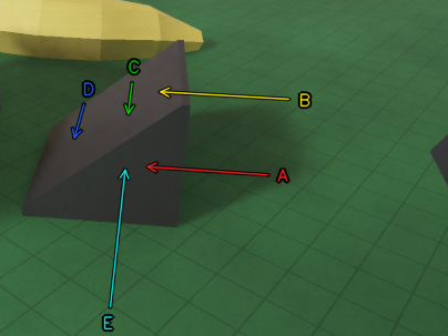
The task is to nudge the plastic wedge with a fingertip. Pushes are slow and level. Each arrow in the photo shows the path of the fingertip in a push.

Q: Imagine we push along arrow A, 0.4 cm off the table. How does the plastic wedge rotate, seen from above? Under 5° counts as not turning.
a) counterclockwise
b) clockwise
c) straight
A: c

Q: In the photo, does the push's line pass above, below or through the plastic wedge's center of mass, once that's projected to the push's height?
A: Through it

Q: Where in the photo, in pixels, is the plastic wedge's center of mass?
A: [127, 140]

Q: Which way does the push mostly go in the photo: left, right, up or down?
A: left

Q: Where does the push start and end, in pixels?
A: From [268, 175] to [147, 166]
